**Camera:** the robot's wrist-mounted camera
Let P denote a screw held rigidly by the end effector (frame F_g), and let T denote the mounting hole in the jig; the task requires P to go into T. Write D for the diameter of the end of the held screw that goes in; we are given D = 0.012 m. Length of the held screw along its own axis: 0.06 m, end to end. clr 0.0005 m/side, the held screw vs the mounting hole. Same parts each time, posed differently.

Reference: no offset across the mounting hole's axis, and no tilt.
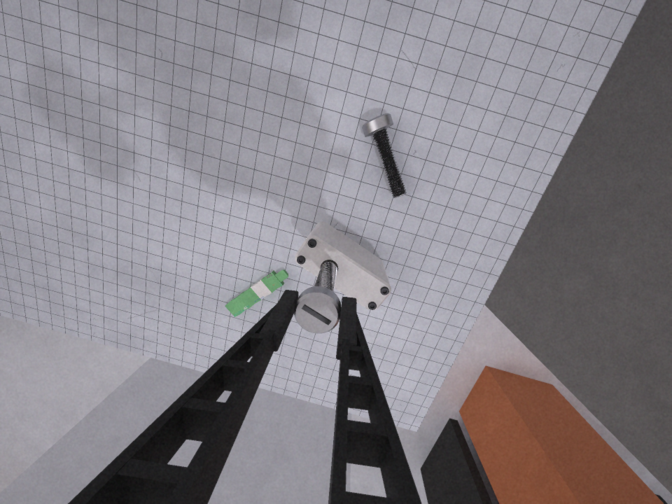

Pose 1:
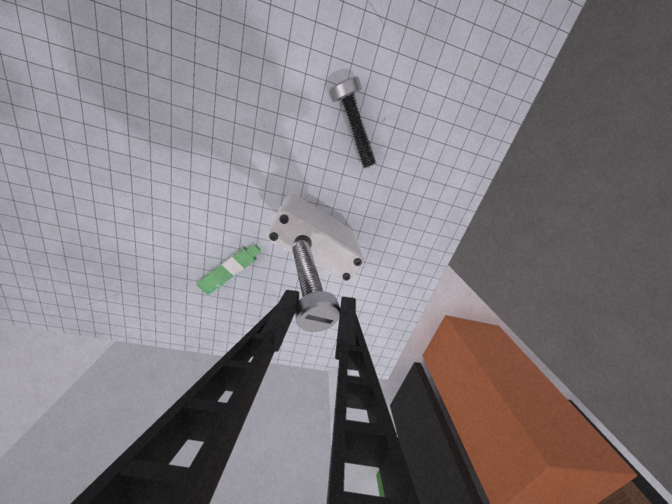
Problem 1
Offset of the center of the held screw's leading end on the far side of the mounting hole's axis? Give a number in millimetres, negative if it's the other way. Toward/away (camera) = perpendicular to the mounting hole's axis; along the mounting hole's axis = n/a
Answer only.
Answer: -2

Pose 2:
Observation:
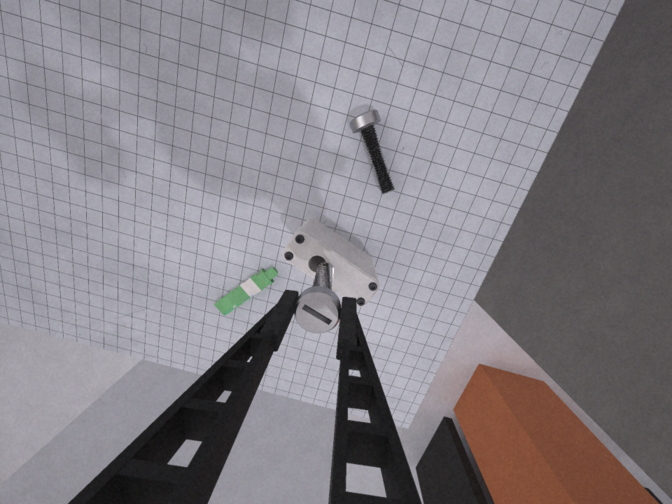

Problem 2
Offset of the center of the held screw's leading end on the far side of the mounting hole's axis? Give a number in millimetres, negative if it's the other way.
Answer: 1

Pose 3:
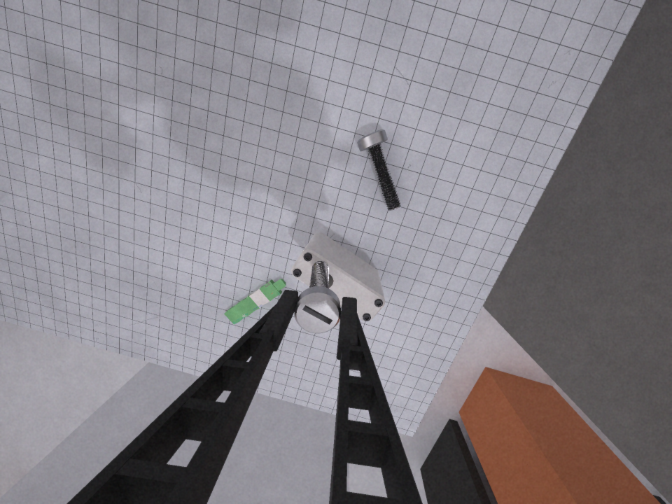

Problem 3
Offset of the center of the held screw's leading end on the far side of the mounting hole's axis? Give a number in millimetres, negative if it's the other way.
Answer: -10

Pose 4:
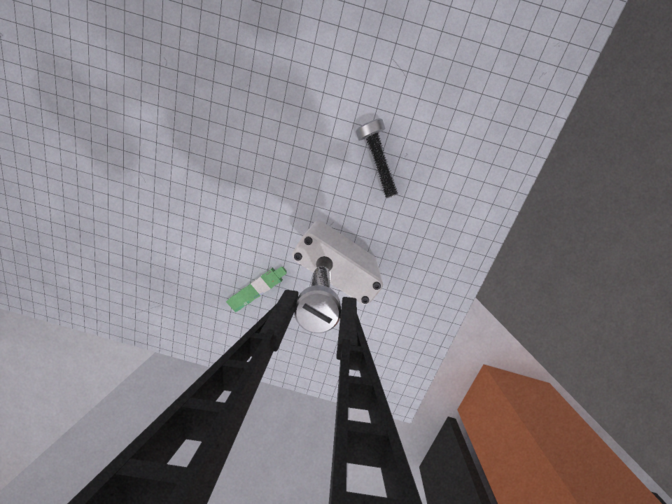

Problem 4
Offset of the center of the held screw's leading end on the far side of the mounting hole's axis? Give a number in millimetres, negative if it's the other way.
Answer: 2

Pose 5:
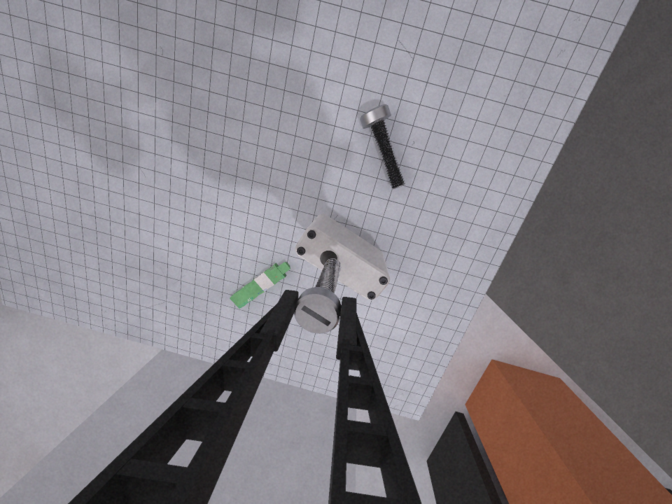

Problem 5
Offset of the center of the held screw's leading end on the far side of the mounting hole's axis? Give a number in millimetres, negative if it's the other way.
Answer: 1

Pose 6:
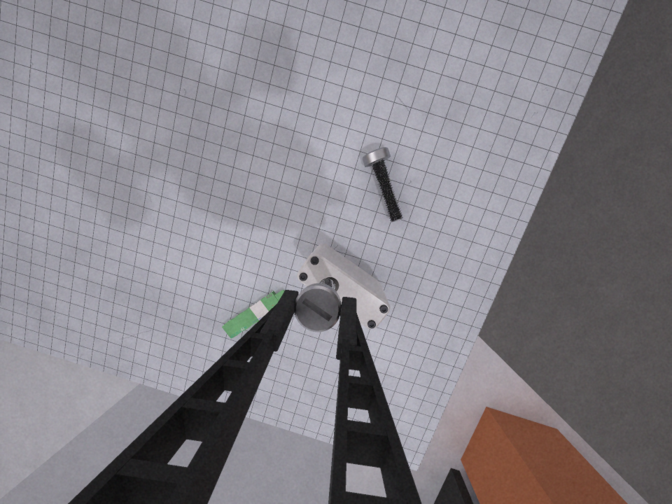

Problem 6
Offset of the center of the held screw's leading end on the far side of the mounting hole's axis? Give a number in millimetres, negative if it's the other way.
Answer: -1

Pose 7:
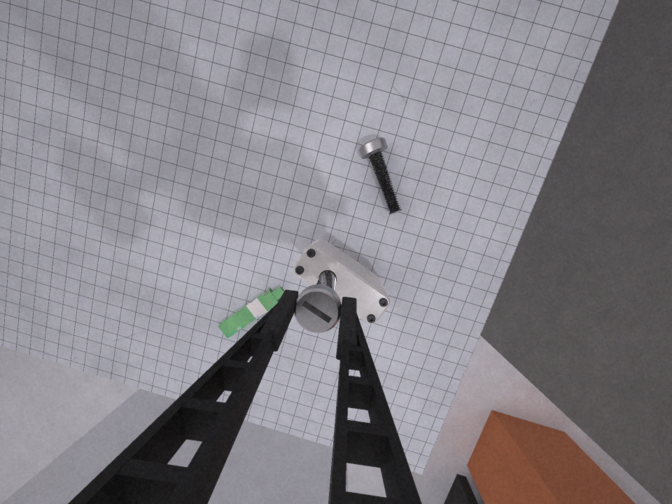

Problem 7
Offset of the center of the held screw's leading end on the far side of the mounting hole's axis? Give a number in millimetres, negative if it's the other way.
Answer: 0
